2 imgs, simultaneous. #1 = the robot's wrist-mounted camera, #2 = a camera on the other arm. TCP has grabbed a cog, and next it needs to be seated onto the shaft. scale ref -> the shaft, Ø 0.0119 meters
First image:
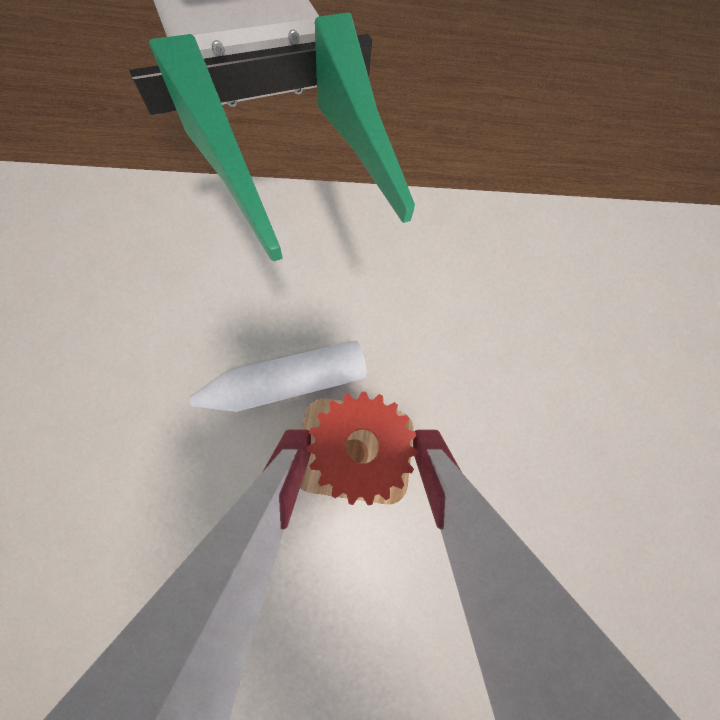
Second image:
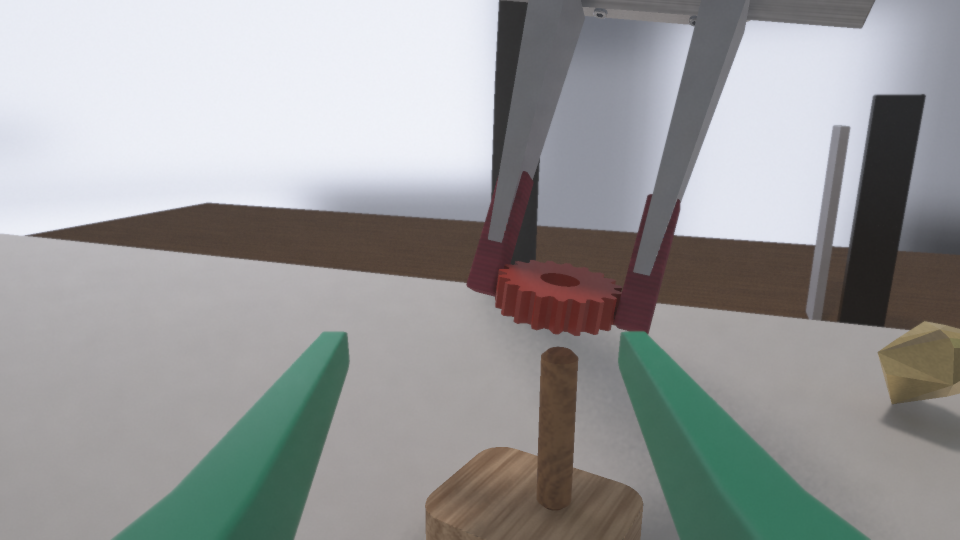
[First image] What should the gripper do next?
Swing the cog's tail end 7° right, pivoting on its leading end. Shift the cog 1.2 mm left and 3.0 mm down in the image. Then push it straight on.
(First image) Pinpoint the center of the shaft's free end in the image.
[354, 454]
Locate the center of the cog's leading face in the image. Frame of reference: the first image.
[362, 446]
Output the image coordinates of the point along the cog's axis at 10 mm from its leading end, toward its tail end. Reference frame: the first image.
[362, 446]
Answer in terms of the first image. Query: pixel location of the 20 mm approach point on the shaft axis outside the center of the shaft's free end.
[360, 455]
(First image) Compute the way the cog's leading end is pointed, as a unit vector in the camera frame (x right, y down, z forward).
[0.00, 0.27, 0.96]
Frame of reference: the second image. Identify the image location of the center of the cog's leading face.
[555, 310]
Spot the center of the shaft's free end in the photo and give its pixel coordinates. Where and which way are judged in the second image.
[559, 351]
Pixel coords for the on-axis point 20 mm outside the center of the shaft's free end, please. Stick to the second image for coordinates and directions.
[562, 291]
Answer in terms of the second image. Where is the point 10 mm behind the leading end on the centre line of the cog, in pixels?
[560, 279]
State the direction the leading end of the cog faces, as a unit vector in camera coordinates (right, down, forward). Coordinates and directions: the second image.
[-0.11, 0.94, 0.32]
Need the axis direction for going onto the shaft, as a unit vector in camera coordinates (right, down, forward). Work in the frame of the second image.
[0.00, 0.97, 0.26]
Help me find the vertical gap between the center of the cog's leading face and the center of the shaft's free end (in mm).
14.5
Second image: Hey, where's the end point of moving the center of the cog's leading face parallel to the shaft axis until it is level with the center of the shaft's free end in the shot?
[553, 354]
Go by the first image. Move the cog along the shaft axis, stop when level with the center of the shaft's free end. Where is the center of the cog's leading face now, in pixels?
[357, 446]
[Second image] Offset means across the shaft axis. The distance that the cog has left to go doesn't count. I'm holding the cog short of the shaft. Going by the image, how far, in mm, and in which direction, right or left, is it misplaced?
2.0 mm, left
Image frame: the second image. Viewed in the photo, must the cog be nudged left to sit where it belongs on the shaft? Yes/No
No
